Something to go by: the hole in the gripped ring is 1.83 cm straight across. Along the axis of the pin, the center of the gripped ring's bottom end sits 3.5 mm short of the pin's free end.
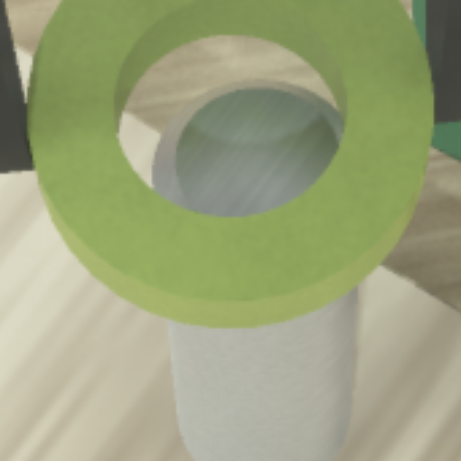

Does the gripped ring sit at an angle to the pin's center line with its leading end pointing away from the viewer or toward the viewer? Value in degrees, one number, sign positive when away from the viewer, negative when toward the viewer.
7.9

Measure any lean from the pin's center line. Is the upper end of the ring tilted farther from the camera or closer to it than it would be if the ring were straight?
closer

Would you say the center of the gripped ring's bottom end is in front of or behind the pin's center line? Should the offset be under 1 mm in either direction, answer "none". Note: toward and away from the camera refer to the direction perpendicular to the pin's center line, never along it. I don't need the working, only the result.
none
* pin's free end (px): [257, 160]
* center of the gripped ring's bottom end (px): [231, 140]
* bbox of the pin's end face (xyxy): [175, 87, 340, 234]
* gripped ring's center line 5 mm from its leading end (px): [230, 116]
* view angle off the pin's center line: 29.3 degrees
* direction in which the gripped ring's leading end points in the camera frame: [0.00, 0.18, 0.98]
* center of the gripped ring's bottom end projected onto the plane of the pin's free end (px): [232, 162]
